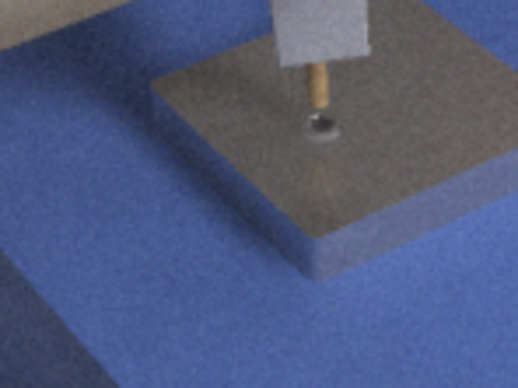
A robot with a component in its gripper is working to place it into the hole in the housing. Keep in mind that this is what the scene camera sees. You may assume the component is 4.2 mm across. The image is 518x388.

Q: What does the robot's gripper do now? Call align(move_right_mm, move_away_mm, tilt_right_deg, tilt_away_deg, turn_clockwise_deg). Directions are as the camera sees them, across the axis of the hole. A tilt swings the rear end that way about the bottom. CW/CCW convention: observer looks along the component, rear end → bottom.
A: align(0.5, 0.4, 2, 2, 0)
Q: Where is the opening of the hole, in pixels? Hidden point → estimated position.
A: [320, 122]
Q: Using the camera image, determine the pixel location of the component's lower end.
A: [318, 102]
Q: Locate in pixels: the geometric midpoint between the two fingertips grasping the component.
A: [316, 13]
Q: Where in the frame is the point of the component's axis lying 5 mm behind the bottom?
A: [316, 82]
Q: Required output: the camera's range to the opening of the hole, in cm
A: 38.4 cm
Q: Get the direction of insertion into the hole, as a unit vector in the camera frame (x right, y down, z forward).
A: [0.04, 0.71, 0.70]
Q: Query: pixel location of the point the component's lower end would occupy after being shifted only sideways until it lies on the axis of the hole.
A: [320, 101]
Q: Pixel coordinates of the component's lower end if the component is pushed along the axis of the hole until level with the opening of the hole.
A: [318, 123]
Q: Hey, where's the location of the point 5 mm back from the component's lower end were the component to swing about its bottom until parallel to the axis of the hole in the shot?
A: [317, 82]
